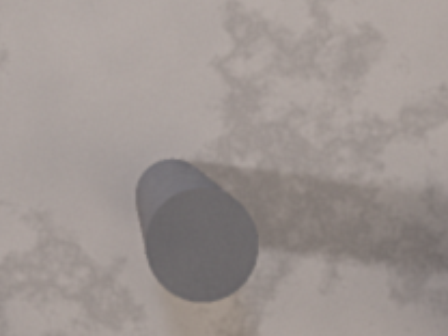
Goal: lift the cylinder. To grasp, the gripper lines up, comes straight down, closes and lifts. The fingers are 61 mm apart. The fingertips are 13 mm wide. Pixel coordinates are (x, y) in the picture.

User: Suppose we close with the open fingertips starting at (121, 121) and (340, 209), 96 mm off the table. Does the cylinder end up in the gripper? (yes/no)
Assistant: no
